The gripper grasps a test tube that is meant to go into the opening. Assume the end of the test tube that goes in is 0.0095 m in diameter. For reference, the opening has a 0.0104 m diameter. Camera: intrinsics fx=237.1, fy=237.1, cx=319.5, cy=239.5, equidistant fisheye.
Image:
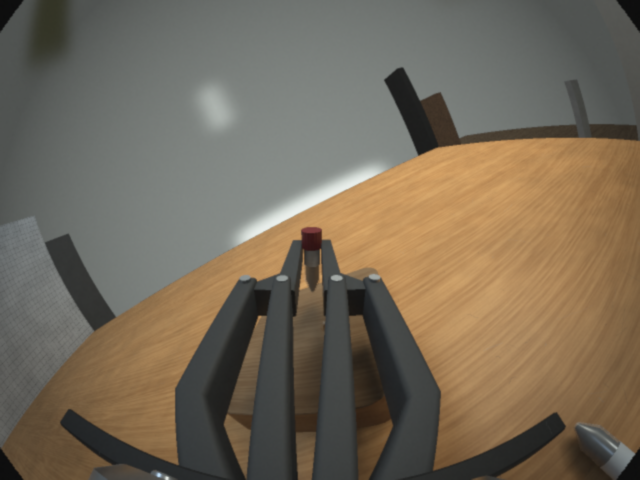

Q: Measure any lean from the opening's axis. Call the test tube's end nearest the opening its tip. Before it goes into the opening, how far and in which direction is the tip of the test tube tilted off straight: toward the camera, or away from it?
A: 9° away from the camera

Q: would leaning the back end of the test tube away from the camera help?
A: yes

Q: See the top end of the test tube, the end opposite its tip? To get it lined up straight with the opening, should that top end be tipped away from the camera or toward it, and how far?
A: Away from the camera, 9 degrees.

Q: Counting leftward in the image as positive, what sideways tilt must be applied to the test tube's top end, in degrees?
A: 24°

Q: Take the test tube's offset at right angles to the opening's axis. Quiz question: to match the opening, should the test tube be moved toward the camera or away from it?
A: Toward it

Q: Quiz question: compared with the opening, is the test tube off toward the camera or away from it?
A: Away from it
